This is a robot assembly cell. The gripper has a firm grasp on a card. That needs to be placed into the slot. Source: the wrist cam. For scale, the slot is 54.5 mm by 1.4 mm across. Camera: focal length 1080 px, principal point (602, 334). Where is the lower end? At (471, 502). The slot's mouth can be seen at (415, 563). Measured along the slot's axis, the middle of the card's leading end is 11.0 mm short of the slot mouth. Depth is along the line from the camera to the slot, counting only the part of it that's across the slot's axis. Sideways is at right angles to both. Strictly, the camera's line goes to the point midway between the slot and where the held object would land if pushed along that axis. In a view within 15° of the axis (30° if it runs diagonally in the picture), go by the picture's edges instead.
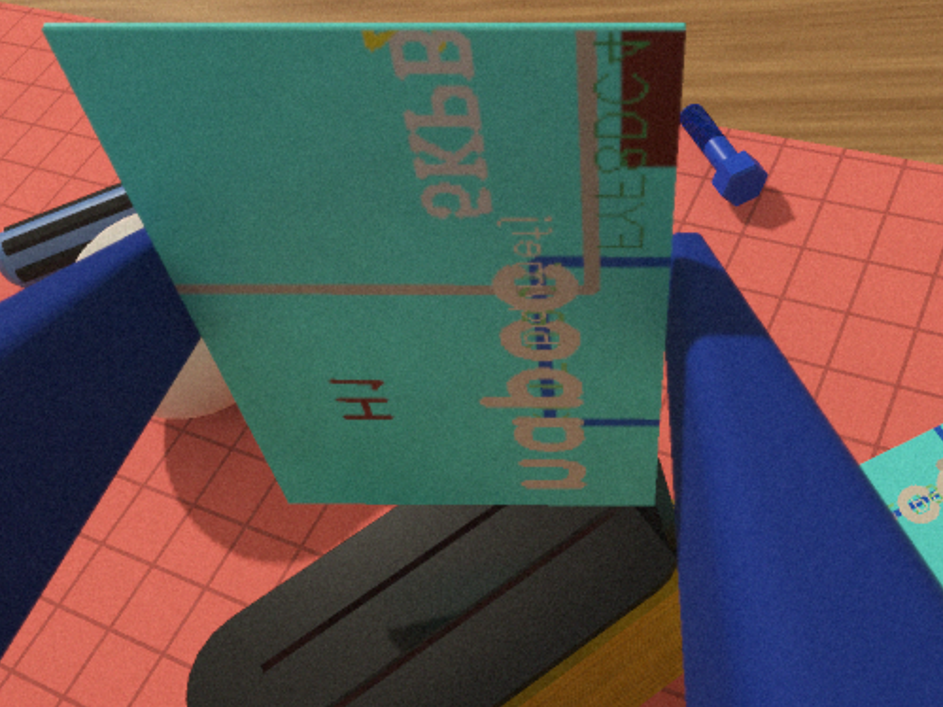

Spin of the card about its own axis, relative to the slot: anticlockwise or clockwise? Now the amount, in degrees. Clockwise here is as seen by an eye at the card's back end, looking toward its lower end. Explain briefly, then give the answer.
Across its lower end, its midline runs from (299, 501) to (644, 503)
Matched to the slot, that would run from (312, 594) to (614, 419)
So it's rolled about 34° clockwise
Answer: Clockwise, 34°
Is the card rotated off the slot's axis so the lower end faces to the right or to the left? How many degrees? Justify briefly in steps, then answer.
Lower end at (471, 502)
50 mm back along its center line: (423, 292)
If it were straight, that would be at (345, 299)
The difference has a component of 66.8 px to the right
At about 9.1 px/mm, that's 66.8 / 9.1 = 7.3 mm
Its back end leans asin(7.3 / 50) = 8° that way, so its lower end points to the left
Answer: Left, 8°
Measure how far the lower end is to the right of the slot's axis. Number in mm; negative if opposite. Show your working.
Lower end at (471, 502), slot at (415, 563)
Gap along the axis ≈ 11.0 mm
Pushed straight in, it lands at (491, 534)
Its miss has a component of 78.5 px to the right
Scale that way ≈ 6.59 px/mm
Offset = 78.5 / 6.59 = 11.9 mm
Answer: 11.9
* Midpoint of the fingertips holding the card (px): (434, 278)
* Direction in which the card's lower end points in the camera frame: [0.01, 0.59, 0.81]
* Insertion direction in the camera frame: [0.18, 0.58, 0.80]
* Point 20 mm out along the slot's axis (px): (370, 505)
